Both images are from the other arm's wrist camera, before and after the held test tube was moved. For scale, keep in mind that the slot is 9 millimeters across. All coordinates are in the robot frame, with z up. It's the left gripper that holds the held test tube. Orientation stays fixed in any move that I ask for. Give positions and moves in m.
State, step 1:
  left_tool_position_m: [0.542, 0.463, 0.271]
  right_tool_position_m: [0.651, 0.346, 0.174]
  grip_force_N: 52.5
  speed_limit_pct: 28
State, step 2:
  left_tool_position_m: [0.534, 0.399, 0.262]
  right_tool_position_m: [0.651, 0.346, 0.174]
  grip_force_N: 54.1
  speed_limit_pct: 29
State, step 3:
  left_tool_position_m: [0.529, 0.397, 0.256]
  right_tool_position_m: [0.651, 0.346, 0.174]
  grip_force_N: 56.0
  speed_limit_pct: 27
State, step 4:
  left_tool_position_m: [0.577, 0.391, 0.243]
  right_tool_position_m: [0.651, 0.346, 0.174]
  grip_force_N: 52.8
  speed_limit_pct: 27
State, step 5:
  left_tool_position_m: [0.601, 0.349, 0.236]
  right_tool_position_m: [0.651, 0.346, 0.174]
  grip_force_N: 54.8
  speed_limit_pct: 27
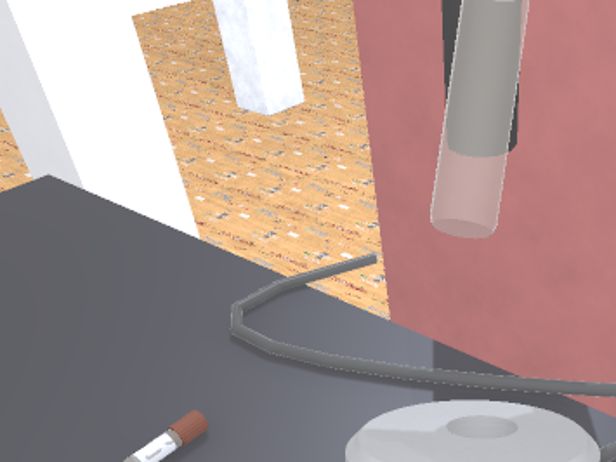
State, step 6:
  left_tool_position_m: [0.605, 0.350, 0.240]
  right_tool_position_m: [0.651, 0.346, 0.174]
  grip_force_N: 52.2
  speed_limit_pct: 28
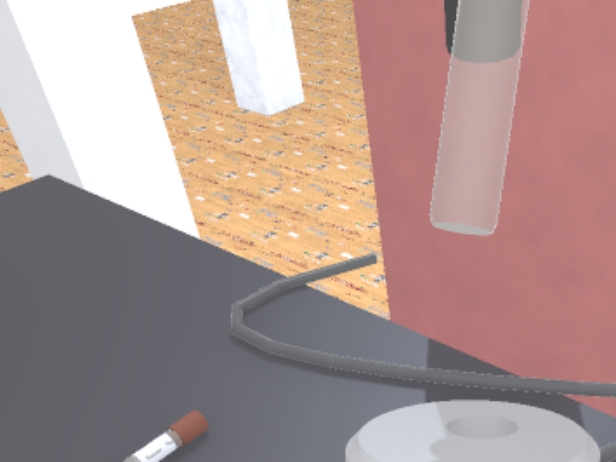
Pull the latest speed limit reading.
28%
